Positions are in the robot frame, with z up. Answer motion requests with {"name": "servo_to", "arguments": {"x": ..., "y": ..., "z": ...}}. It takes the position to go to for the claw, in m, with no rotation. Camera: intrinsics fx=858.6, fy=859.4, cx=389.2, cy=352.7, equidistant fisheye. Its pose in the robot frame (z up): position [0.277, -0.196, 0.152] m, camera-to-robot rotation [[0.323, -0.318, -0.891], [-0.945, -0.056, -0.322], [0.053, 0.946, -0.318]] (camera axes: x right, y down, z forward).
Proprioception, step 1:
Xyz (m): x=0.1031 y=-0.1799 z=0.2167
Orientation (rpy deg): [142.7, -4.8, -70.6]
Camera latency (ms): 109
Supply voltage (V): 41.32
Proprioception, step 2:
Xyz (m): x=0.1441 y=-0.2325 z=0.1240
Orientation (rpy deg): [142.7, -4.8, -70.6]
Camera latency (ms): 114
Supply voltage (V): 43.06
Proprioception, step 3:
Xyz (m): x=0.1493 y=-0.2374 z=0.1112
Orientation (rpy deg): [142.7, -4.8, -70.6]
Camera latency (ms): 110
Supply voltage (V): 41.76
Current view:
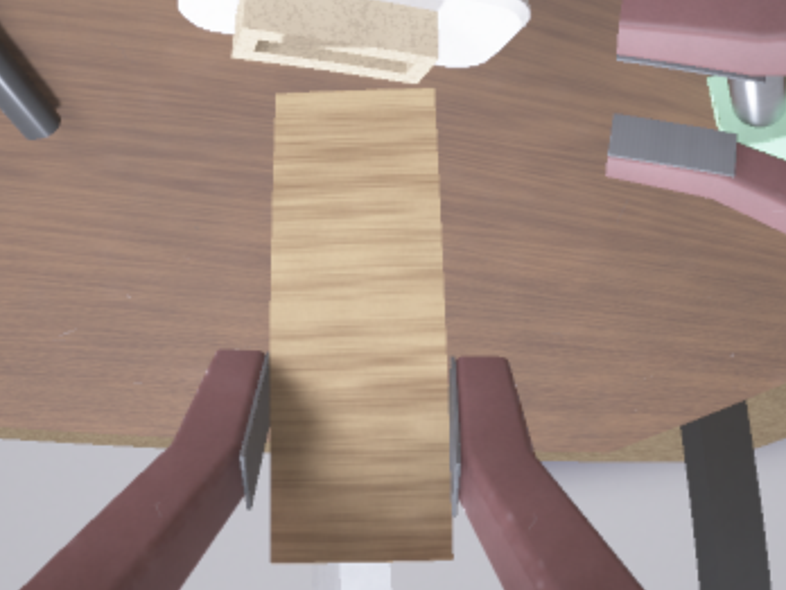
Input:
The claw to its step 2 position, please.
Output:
{"name": "servo_to", "arguments": {"x": 0.1441, "y": -0.2325, "z": 0.1240}}

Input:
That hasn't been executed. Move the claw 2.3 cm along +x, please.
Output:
{"name": "servo_to", "arguments": {"x": 0.1723, "y": -0.2374, "z": 0.1112}}

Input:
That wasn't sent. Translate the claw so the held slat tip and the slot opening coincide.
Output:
{"name": "servo_to", "arguments": {"x": 0.1486, "y": -0.2340, "z": 0.1026}}
